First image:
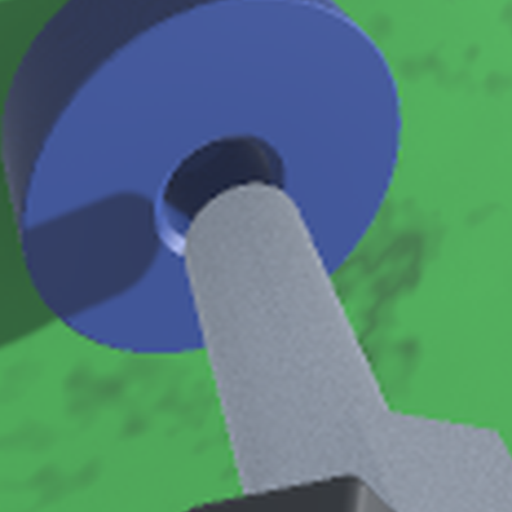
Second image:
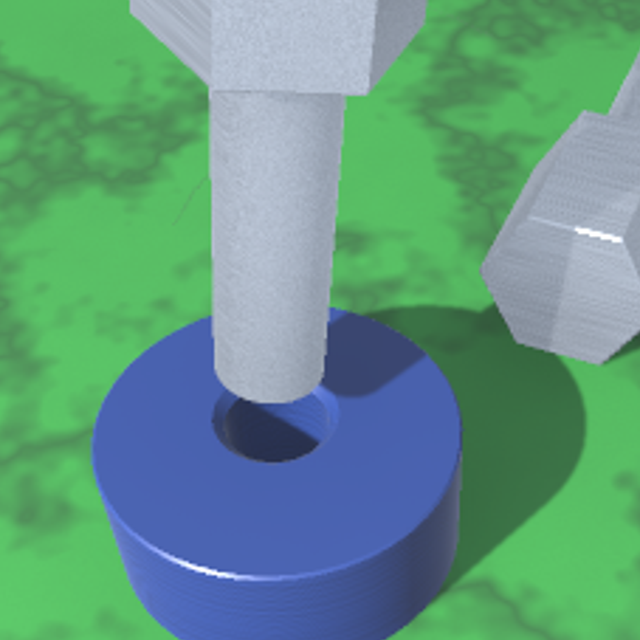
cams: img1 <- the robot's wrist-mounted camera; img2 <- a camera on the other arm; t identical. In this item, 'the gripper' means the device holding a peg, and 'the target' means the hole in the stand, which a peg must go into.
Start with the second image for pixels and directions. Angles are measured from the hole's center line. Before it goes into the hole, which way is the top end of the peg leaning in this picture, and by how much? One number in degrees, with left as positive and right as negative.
-7°
